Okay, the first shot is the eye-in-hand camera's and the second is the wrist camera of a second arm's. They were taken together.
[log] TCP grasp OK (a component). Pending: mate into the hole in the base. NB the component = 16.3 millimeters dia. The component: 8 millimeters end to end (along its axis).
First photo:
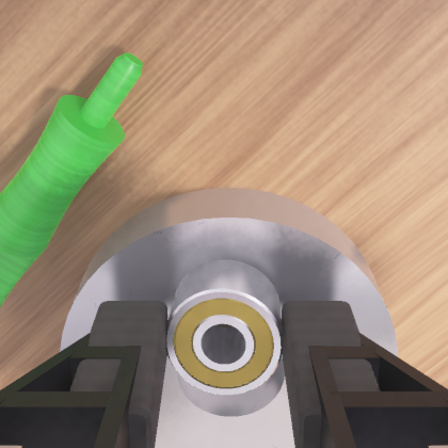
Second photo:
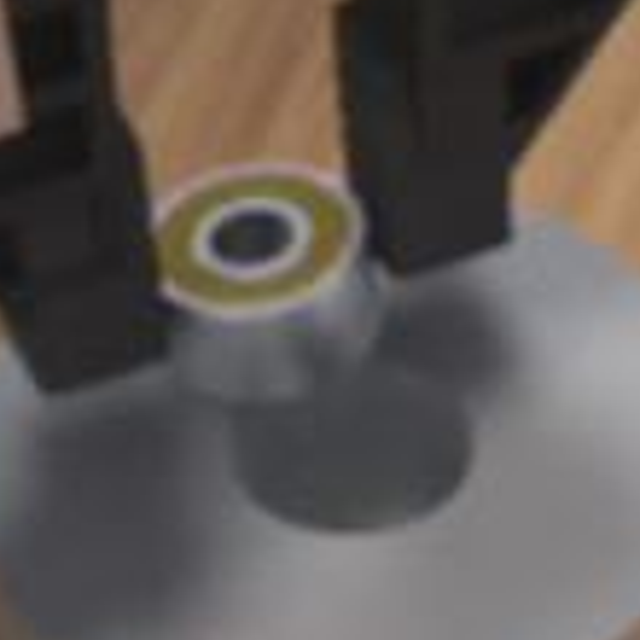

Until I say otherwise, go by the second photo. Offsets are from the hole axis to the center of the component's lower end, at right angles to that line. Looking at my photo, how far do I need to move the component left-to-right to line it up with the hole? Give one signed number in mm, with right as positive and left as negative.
+5.0 mm

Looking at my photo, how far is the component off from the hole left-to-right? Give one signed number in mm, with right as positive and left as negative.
-5.0 mm

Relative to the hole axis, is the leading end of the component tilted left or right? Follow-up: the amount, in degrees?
5° right

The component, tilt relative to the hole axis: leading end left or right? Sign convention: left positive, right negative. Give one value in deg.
-5

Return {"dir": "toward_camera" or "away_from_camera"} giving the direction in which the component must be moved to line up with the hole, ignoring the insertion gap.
{"dir": "toward_camera"}

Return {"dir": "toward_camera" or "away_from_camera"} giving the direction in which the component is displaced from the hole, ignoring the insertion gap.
{"dir": "away_from_camera"}

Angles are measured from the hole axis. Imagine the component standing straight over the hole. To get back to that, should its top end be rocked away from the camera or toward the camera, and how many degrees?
Toward the camera, 3 degrees.

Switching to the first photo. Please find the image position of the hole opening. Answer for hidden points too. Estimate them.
(231, 373)

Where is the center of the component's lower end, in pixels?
(226, 309)

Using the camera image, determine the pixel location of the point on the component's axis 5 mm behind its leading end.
(224, 330)

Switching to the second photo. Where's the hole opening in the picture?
(353, 445)

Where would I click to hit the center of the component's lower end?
(269, 322)

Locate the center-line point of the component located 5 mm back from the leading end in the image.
(258, 268)

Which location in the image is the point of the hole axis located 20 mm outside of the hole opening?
(335, 228)

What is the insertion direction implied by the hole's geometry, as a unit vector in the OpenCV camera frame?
[-0.02, 0.58, 0.82]

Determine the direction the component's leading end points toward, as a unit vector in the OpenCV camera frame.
[0.08, 0.61, 0.79]

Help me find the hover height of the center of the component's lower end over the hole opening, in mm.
1.0

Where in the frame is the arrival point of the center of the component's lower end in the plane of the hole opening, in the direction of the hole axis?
(270, 332)

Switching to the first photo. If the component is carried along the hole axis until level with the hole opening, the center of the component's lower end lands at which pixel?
(226, 304)
